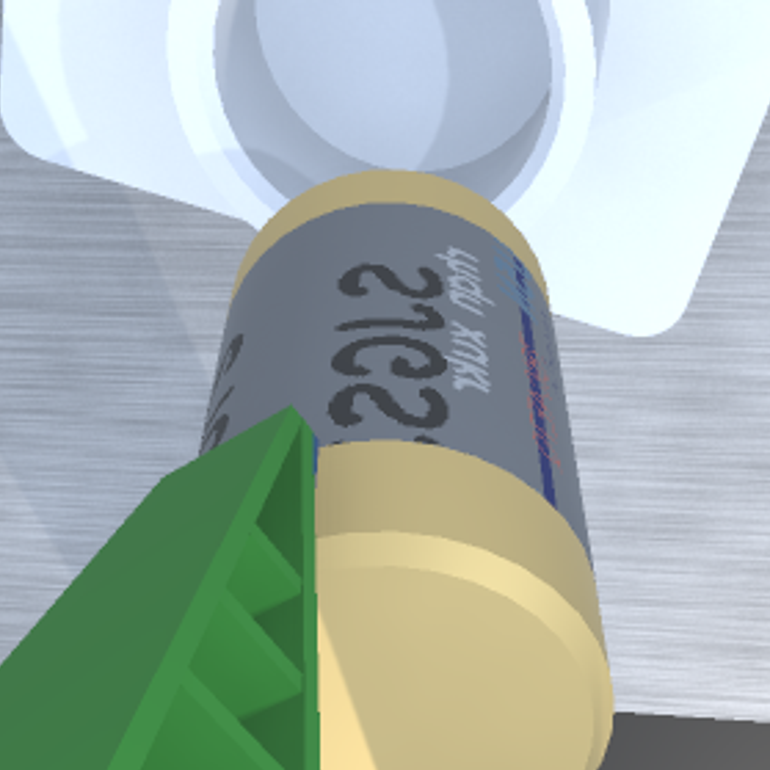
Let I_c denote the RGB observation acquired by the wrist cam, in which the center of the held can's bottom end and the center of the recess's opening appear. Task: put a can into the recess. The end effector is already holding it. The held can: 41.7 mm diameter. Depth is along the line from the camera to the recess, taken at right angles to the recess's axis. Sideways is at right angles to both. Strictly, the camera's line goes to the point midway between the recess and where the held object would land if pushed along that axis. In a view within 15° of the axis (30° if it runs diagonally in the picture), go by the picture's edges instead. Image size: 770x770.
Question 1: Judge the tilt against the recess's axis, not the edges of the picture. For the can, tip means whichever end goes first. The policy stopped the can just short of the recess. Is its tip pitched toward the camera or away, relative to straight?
Its tip is pitched away from the camera.

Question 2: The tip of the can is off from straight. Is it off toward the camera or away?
away

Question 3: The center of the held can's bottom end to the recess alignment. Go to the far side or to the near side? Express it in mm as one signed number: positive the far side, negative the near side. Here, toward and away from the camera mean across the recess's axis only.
-15.4

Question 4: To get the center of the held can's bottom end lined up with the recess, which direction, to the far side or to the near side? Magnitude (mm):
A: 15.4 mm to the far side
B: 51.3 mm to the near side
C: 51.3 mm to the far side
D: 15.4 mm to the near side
D

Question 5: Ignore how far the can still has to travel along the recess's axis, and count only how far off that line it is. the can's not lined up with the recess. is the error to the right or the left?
to the right

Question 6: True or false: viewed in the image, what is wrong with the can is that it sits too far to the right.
True

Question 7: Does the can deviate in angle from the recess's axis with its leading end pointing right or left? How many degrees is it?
8° left

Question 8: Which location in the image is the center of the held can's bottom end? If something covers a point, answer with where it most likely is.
(390, 319)

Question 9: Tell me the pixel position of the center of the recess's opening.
(377, 78)

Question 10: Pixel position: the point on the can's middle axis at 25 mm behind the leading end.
(388, 417)

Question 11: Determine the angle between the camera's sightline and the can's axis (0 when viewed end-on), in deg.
27

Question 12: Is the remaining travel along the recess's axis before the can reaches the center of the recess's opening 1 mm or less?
no

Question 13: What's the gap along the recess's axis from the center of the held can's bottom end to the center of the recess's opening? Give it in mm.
32.2 mm

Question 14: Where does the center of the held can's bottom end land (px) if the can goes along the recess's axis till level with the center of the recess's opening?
(427, 216)

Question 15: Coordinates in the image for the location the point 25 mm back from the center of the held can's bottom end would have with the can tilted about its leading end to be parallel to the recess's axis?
(355, 418)
